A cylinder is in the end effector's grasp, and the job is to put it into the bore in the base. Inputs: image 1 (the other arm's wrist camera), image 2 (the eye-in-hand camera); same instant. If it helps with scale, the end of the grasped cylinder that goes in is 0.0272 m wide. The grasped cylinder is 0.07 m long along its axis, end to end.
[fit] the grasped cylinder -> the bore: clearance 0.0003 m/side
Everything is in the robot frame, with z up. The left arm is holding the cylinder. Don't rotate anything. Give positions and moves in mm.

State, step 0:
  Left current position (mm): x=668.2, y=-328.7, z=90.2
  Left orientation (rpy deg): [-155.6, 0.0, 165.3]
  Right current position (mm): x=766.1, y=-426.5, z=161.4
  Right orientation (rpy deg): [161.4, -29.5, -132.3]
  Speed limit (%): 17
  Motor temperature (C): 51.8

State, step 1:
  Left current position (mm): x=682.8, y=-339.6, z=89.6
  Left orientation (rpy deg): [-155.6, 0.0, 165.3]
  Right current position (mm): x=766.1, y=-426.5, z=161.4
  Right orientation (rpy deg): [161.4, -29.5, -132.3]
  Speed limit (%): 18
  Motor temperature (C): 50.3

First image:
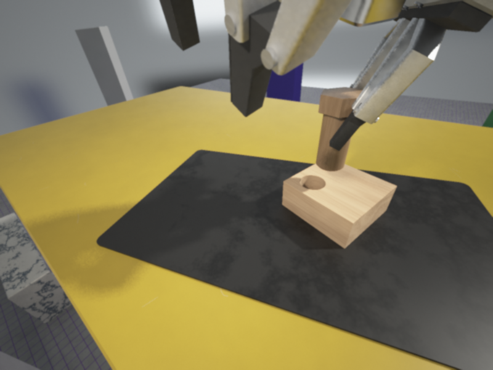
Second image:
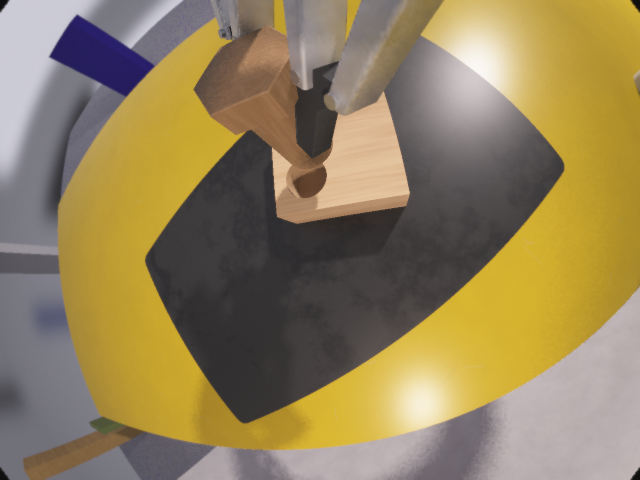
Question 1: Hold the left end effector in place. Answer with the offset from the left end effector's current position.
x=0.0, y=0.0, z=0.0
